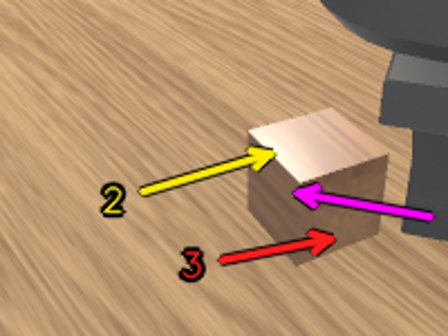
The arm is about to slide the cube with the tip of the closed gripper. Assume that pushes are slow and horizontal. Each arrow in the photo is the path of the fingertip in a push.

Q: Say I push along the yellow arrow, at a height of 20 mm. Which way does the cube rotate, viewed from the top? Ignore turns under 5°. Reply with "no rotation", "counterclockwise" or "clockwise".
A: clockwise
